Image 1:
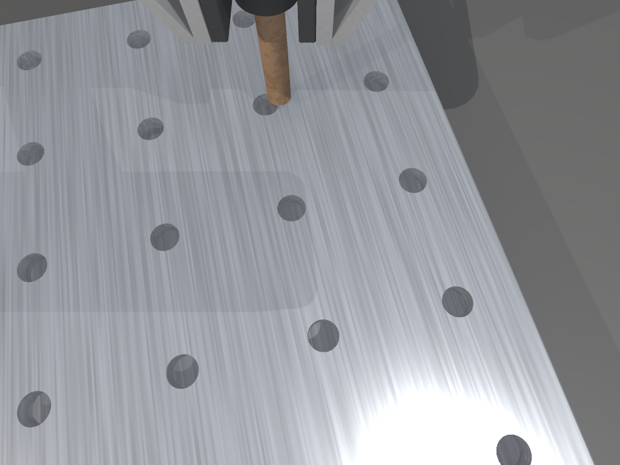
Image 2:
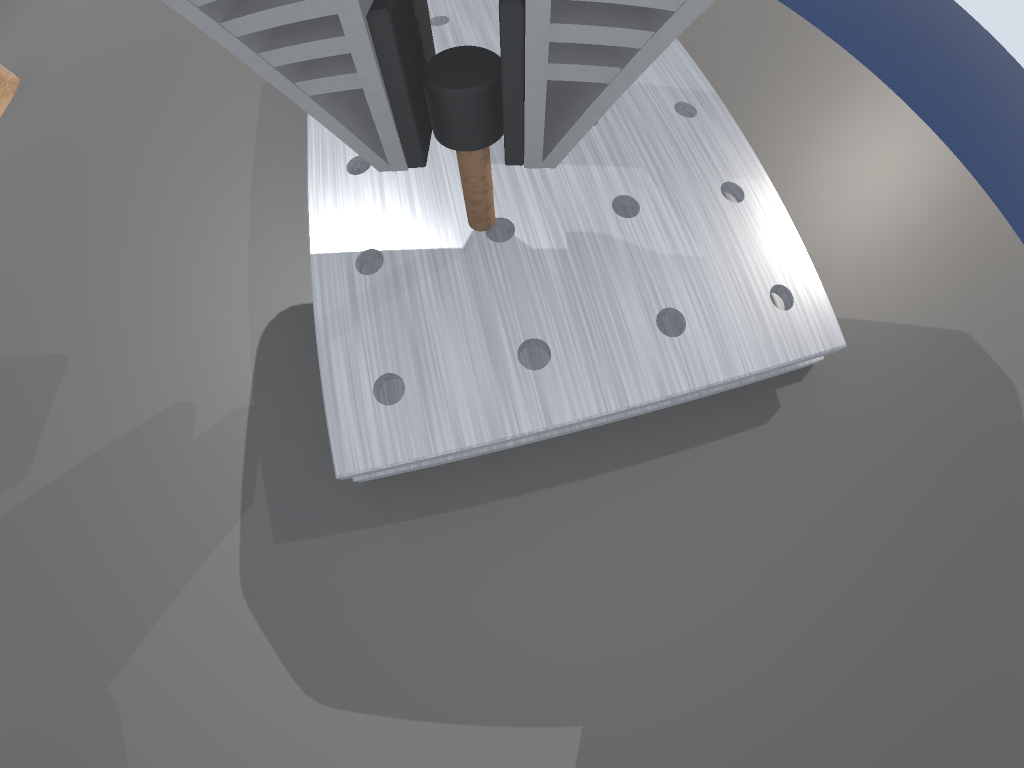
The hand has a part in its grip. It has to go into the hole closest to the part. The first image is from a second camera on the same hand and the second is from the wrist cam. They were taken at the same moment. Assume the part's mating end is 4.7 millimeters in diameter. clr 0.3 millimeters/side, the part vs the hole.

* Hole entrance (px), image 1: [265, 104]
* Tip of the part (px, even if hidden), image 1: [279, 97]
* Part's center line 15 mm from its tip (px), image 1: [272, 38]
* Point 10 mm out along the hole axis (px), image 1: [259, 70]
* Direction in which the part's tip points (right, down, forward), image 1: [0.01, 0.33, 0.94]
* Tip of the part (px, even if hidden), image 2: [481, 221]
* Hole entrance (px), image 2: [500, 229]
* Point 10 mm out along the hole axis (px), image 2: [497, 196]
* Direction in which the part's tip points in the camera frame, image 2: [0.01, 0.26, 0.97]
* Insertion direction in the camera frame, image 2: [0.01, 0.26, 0.97]
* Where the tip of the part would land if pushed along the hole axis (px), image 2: [482, 229]
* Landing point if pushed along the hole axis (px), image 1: [280, 105]

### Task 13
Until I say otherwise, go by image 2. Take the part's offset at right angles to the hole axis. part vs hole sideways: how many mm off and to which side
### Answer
3 mm, left

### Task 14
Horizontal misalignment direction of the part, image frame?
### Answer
left
